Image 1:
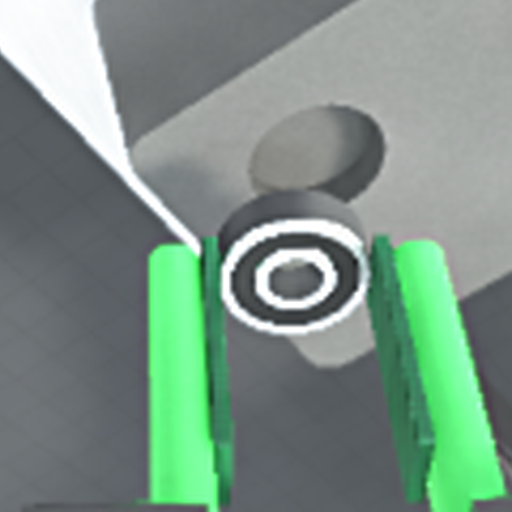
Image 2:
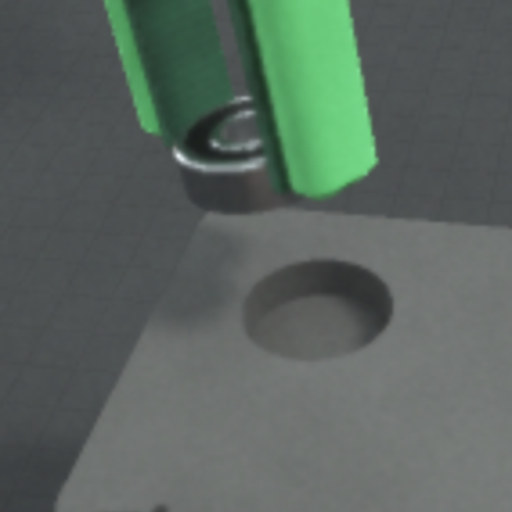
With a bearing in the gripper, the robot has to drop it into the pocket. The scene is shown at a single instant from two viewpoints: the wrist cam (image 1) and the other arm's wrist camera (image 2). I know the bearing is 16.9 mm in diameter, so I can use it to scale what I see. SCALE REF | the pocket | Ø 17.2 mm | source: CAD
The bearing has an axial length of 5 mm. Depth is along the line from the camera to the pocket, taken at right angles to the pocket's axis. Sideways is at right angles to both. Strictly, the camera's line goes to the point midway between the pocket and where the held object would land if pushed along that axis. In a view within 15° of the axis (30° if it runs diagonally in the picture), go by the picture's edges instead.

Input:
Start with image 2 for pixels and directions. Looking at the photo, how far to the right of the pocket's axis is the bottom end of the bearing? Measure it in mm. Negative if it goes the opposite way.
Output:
-4.0
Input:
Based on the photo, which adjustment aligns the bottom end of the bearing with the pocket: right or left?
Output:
Right
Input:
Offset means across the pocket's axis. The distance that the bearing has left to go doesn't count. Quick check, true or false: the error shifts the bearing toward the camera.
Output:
False
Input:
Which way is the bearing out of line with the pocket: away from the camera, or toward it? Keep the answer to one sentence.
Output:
It is out of line away from the camera.
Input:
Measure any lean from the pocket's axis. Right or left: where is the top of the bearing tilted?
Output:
left
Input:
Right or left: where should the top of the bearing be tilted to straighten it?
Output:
right
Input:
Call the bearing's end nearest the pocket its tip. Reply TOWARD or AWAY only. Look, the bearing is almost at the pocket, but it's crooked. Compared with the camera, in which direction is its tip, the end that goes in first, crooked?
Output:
TOWARD
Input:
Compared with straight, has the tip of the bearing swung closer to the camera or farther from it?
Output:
closer
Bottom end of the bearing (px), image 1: (290, 247)
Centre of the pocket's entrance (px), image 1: (317, 161)
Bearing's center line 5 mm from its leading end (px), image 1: (294, 277)
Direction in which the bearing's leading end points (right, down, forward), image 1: [-0.02, -0.65, 0.76]
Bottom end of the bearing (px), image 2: (262, 173)
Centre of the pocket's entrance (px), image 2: (316, 308)
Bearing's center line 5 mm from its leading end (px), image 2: (252, 132)
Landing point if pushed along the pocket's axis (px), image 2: (277, 278)
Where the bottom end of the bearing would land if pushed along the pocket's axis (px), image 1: (259, 165)
